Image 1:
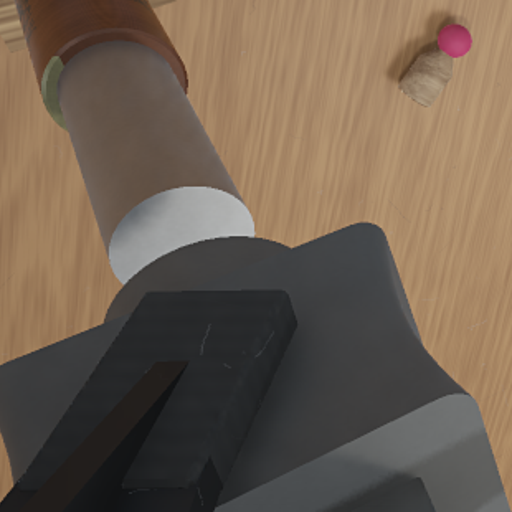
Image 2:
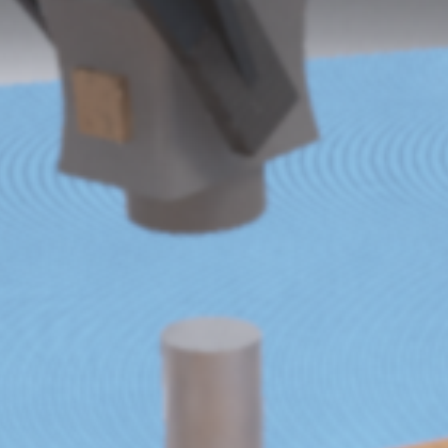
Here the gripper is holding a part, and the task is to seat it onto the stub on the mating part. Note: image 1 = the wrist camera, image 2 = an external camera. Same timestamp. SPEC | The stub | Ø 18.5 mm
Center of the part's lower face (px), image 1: (219, 319)
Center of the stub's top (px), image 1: (184, 243)
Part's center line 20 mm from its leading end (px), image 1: (252, 433)
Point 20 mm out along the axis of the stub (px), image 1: (220, 326)
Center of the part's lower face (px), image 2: (196, 210)
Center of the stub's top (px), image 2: (210, 333)
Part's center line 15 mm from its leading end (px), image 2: (189, 125)
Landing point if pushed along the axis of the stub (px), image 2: (201, 329)
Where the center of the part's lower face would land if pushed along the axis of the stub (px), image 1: (180, 228)

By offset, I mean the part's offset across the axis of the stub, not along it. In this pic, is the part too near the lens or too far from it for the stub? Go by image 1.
Too near

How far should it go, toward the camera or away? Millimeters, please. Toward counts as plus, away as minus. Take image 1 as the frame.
-2.7 mm

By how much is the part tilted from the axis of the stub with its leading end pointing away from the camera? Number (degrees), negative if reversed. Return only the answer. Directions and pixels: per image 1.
-0.7

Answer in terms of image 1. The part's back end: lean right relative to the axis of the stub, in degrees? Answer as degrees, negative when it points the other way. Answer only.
-4.1

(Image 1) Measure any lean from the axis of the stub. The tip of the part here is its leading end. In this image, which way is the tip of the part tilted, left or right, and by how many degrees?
Right, 4.1 degrees

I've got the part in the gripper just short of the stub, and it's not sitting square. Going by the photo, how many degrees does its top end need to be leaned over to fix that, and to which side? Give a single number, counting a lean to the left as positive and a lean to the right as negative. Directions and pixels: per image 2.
-2.4°
